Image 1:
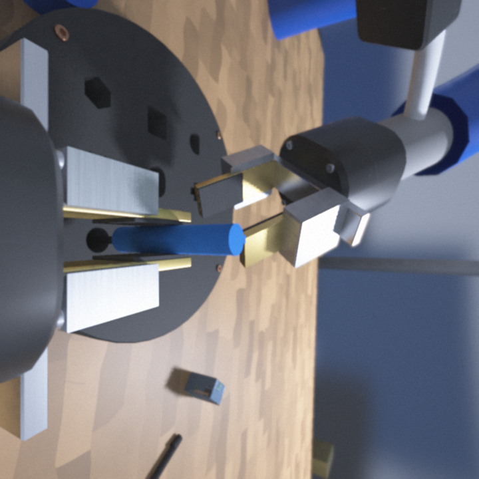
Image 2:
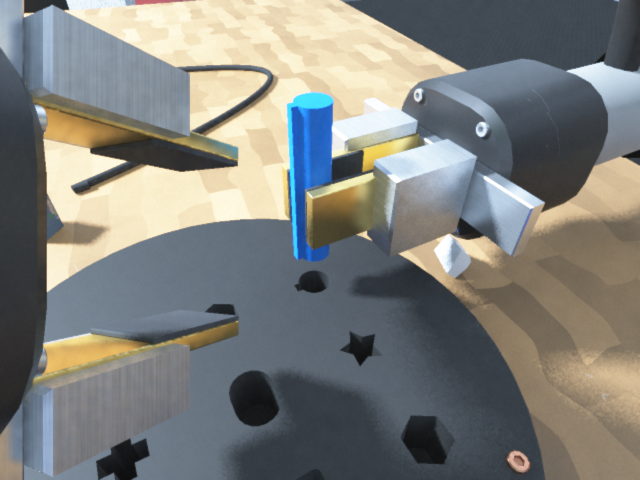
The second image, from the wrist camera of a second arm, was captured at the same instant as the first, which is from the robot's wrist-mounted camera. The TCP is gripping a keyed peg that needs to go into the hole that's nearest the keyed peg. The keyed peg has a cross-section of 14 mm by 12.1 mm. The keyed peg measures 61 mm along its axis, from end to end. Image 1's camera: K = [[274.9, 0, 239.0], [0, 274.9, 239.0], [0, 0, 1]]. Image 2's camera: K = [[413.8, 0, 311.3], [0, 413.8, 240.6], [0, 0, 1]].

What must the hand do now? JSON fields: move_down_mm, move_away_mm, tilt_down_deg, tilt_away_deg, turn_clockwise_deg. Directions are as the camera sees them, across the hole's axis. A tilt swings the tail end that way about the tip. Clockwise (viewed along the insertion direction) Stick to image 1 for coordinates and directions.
{"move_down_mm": 0.4, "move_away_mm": 0.0, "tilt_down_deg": 0, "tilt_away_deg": 0, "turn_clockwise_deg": 0}
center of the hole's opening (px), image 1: (98, 240)
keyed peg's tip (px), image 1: (122, 239)
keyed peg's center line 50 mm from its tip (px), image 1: (212, 239)
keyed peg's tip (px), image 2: (314, 251)
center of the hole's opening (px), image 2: (314, 281)
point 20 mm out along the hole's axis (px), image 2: (313, 245)
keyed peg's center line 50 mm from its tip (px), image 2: (313, 133)
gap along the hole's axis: 18 mm
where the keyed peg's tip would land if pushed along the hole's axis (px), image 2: (314, 281)
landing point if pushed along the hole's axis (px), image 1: (98, 239)
